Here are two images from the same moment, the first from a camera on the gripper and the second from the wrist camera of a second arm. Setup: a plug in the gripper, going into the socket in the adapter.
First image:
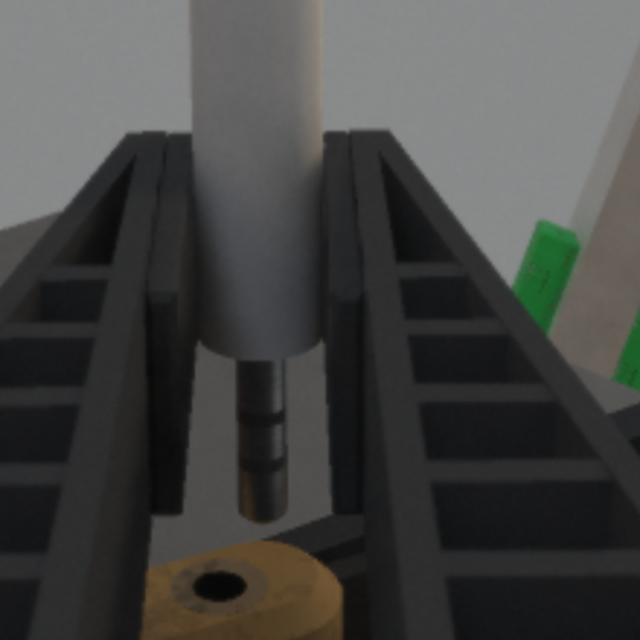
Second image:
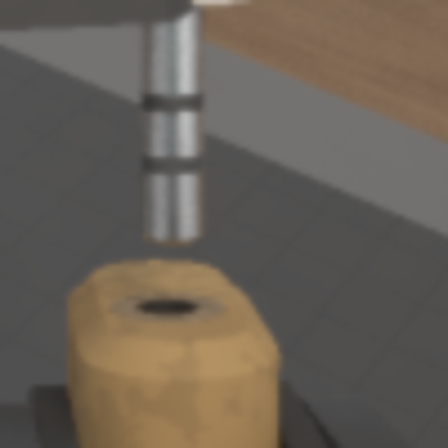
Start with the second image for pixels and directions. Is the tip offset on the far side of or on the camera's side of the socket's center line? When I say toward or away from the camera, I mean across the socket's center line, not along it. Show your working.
The second image: tip at [172, 241], socket at [167, 307]
The first image: tip at [262, 515], socket at [219, 586]
Let g be the gap along the axis, d the offset away from the second image's camera, and s the offset to the right in the second image
s ≈ 0.3 mm
In the second image it looks 3.8 mm out along the axis: 0.97 g + 0.26 d = 3.8
In the first image it looks 3.1 mm across the axis (right is positive): -0.96 d - 0.3 s = 3.1
Solving: g = 4.8 mm, d = -3.3 mm
Answer: Camera's side
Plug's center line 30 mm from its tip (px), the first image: [257, 109]
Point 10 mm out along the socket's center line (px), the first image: [217, 458]
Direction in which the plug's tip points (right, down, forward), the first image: [0.01, 0.97, 0.26]
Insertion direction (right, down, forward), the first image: [0.01, 0.97, 0.26]
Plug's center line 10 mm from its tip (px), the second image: [172, 67]
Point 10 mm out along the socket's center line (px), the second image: [167, 141]
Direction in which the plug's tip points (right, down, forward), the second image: [0.02, 0.98, 0.19]
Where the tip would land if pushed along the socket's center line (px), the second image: [172, 322]
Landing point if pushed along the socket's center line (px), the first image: [263, 575]
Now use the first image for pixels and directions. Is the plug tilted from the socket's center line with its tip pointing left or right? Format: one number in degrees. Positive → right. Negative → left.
0
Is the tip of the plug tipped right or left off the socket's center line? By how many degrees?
0°
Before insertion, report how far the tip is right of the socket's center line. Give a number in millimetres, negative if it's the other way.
3.1
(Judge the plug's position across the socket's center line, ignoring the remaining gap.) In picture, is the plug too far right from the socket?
Yes
